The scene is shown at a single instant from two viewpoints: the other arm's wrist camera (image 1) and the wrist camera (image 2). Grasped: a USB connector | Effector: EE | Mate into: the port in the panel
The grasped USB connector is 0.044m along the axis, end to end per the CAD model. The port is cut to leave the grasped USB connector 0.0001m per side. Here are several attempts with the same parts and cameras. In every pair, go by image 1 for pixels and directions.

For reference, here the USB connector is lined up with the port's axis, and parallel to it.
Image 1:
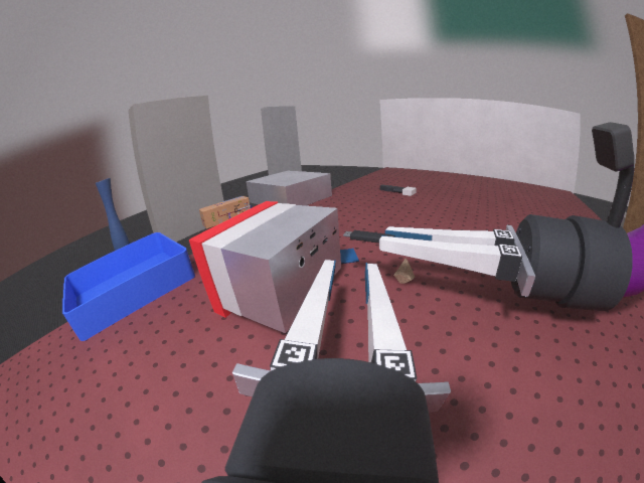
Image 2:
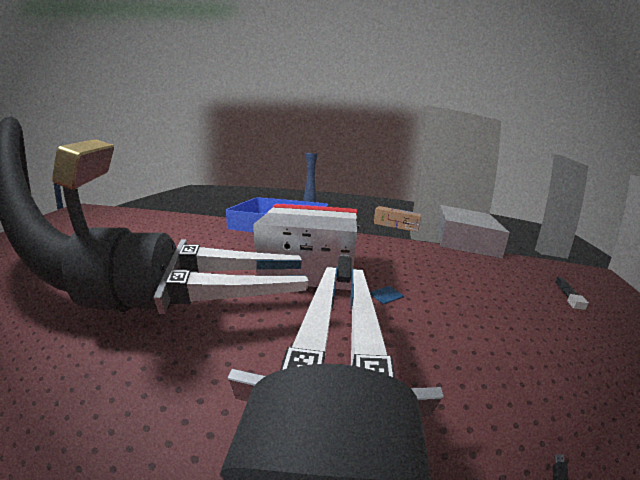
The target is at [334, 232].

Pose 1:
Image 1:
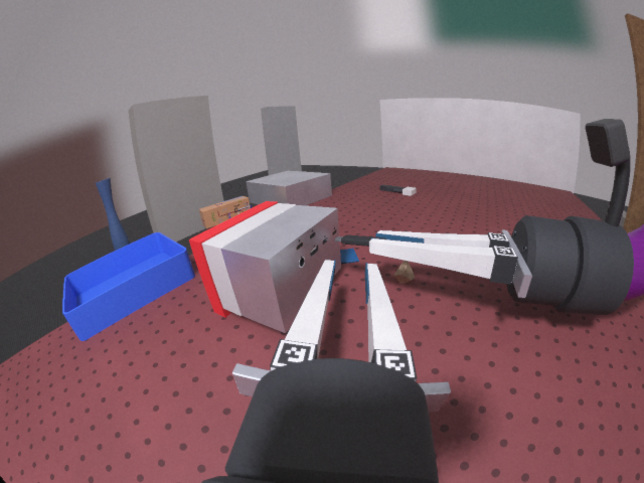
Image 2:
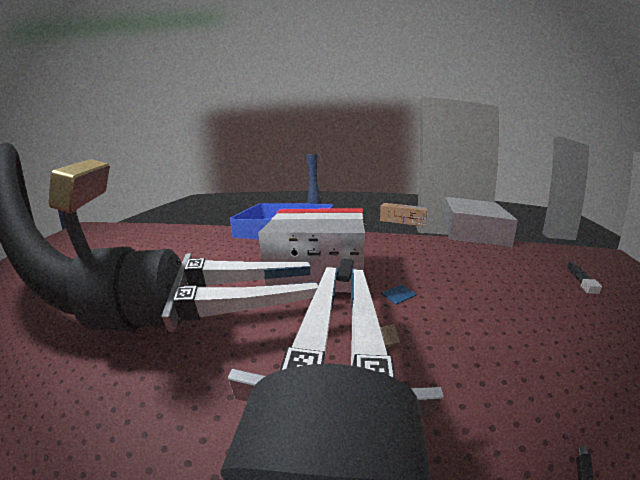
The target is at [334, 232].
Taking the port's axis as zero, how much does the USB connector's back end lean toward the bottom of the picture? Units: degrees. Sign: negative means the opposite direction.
-3

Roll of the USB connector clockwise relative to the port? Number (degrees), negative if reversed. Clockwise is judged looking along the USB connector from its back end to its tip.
4

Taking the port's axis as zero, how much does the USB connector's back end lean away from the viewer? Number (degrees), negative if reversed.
-6

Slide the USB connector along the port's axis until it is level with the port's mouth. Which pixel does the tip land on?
[332, 238]

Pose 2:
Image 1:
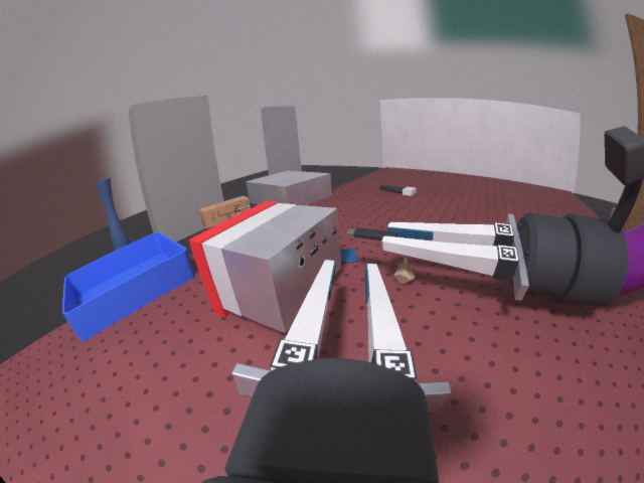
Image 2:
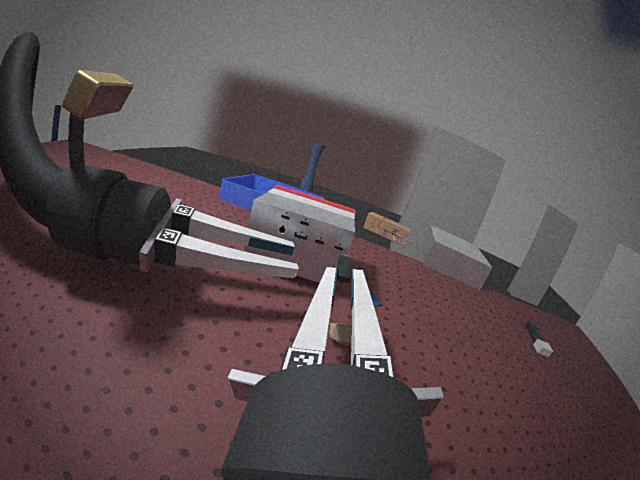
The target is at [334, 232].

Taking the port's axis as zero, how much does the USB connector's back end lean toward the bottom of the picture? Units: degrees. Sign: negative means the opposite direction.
0

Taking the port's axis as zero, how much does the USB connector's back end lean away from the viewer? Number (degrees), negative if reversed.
0

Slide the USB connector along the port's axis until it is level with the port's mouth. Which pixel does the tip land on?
[337, 230]

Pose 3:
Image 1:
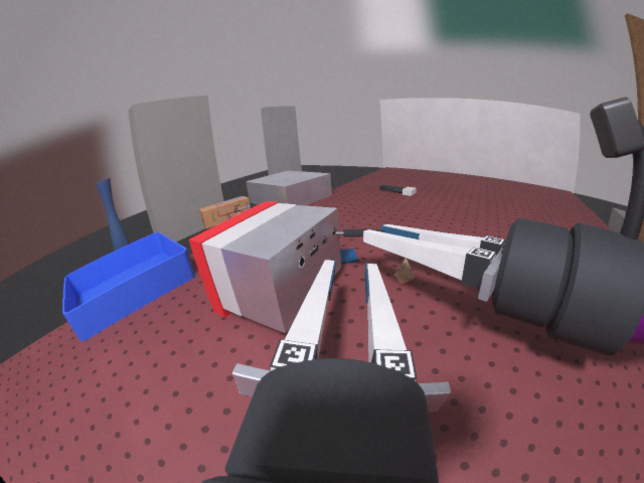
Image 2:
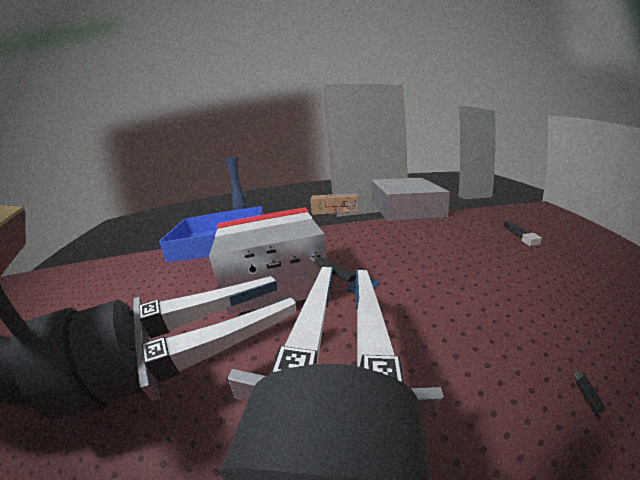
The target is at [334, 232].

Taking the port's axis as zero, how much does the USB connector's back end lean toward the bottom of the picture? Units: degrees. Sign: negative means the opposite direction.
-8

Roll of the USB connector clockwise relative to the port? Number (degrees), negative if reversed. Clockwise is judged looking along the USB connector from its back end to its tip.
18

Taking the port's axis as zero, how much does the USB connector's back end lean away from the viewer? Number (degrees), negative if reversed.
28

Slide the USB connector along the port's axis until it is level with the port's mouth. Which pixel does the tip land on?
[333, 232]
